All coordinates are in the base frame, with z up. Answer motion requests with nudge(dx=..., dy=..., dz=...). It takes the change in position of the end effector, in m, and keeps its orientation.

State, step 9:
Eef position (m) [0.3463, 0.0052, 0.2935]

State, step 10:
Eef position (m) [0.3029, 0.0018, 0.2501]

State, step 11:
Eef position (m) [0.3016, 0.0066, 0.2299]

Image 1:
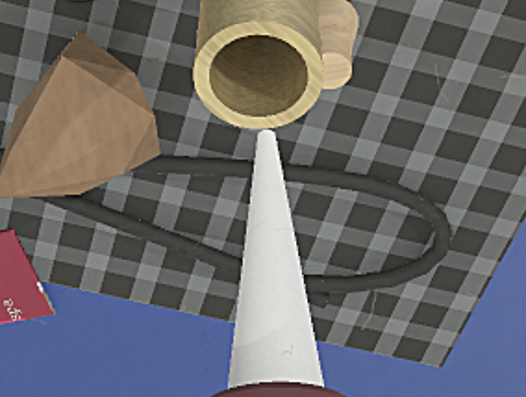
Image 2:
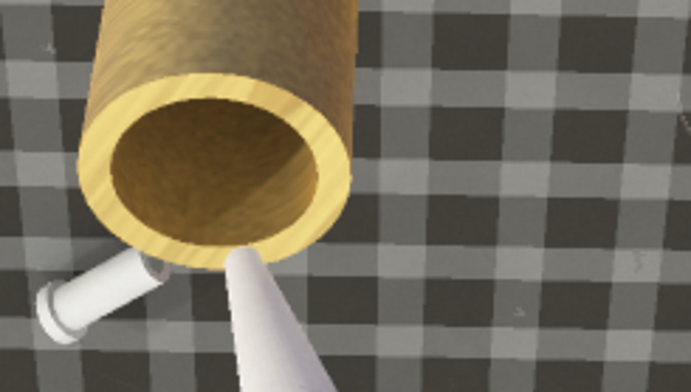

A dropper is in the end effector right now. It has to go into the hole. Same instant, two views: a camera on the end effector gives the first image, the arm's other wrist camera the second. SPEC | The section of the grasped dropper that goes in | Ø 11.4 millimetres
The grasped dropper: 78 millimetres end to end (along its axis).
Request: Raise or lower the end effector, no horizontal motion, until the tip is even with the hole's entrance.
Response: nudge(dx=0.0000, dy=0.0000, dz=-0.0093)
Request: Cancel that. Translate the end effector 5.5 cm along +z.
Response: nudge(dx=0.0000, dy=0.0000, dz=0.0550)
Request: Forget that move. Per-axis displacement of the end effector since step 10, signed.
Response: [-0.0013, 0.0048, -0.0202]
